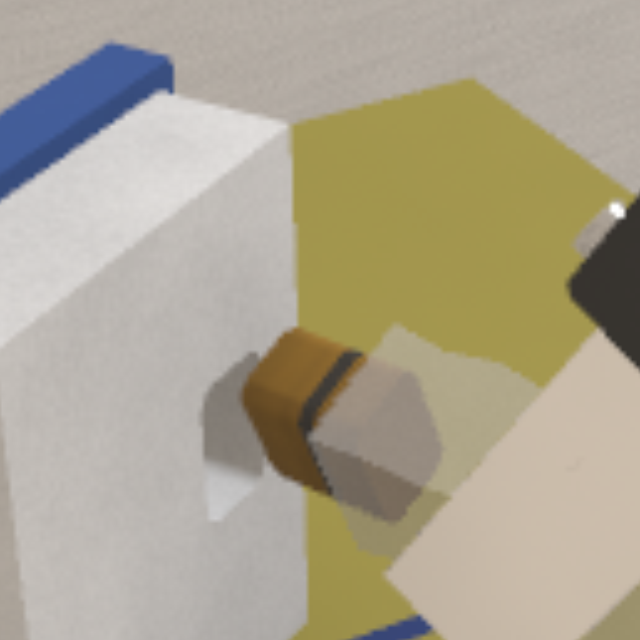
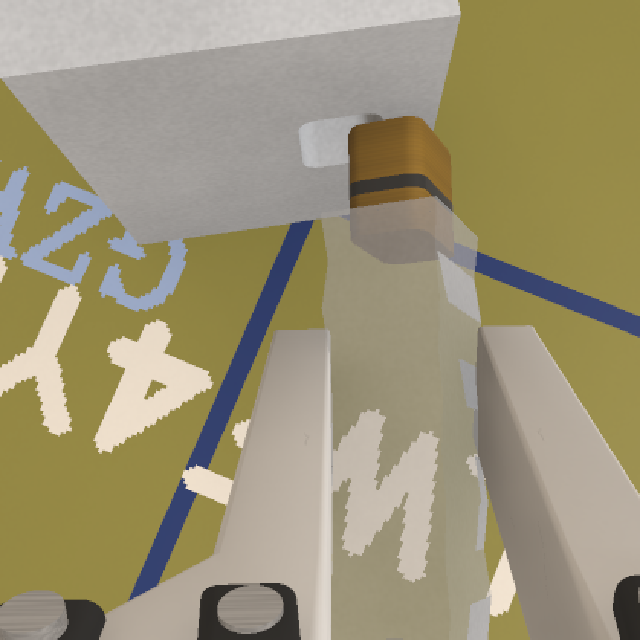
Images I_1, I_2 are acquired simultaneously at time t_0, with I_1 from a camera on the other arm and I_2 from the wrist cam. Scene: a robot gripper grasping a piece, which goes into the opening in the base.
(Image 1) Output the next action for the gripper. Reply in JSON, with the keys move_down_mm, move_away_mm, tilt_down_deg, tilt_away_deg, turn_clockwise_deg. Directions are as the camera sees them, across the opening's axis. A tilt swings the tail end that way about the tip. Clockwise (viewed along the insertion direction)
{"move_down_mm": 5.0, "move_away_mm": -6.2, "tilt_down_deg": -5, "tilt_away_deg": 6, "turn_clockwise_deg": 23}
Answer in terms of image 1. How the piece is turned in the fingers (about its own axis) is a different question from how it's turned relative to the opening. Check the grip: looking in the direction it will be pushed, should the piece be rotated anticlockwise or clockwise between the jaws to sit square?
It should be rotated clockwise between the jaws.
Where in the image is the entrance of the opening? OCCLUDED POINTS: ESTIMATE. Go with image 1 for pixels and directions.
(234, 437)
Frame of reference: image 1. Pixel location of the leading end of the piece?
(284, 400)
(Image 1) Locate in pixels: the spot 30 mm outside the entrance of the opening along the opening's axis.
(504, 522)
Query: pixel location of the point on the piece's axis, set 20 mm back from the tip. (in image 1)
(445, 467)
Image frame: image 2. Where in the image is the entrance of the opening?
(341, 142)
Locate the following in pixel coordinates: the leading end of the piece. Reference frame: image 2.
(400, 141)
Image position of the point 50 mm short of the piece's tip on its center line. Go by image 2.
(411, 519)
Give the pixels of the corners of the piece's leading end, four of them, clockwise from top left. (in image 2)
(345, 126), (418, 113), (451, 154), (386, 165)
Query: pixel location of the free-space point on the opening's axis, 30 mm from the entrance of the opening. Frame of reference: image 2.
(375, 362)
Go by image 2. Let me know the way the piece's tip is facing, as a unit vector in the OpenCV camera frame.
[-0.02, -0.99, 0.12]
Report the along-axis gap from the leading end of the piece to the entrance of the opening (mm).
1 mm
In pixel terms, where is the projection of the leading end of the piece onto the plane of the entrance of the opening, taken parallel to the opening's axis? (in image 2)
(399, 133)
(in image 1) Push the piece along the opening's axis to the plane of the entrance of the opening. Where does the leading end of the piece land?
(276, 398)
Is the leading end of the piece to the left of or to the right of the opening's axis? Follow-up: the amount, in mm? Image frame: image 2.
Right, 8 mm
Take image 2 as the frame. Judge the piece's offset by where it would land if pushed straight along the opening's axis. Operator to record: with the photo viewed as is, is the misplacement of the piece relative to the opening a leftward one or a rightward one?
Rightward
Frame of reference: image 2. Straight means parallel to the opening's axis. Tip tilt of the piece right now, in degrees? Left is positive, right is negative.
-7.6°
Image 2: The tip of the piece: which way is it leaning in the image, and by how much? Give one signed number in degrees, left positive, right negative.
-7.6°
